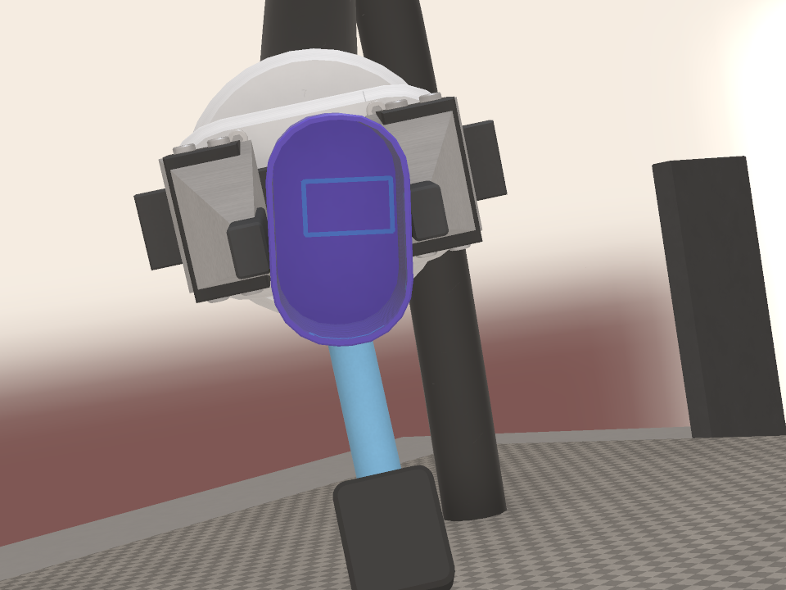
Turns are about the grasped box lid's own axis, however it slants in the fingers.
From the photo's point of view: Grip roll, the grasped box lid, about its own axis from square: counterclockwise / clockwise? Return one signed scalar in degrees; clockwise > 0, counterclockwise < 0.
10
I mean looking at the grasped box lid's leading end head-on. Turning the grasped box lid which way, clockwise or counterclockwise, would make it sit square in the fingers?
Counterclockwise
